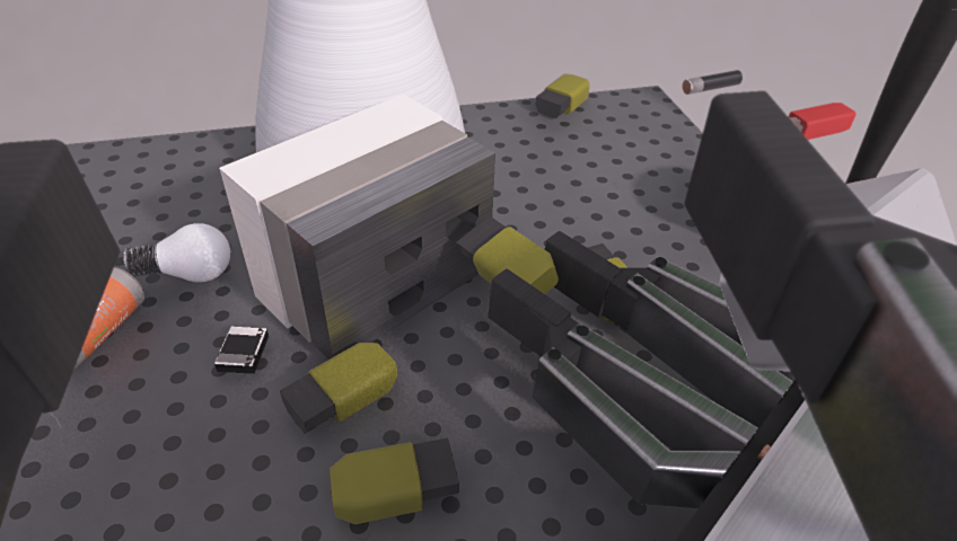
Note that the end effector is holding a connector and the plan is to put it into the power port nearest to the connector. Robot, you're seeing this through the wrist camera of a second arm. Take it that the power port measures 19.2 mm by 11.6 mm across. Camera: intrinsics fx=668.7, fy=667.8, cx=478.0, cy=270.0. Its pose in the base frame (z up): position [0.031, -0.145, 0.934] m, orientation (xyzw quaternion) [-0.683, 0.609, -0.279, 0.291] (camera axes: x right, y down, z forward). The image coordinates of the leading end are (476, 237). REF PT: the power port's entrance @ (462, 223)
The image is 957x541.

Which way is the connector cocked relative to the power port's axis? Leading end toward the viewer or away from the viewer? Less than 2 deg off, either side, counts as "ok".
away

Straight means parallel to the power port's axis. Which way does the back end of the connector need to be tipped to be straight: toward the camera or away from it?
The back end needs to be tipped away from the camera.
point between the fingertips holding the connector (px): (523, 273)

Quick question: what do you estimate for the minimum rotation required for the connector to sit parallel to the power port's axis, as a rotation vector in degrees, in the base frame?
[5, -4, 7]
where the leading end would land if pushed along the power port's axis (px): (462, 227)

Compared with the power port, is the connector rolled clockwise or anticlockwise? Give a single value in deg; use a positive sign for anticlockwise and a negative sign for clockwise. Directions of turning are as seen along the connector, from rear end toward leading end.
17

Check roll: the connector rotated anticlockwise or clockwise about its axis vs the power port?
anticlockwise
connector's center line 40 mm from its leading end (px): (538, 282)

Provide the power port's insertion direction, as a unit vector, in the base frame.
[0.65, 0.76, 0.00]

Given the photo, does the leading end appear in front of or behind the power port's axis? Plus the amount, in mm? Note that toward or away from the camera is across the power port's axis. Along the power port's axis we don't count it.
behind, 1.5 mm

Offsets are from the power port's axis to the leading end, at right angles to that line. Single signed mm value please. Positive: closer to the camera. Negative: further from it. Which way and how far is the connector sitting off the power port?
-1.5

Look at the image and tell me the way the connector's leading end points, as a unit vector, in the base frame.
[0.73, 0.67, -0.11]
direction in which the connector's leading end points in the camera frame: [-0.59, -0.47, 0.66]

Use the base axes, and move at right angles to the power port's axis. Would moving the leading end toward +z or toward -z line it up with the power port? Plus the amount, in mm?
+z, 2.0 mm
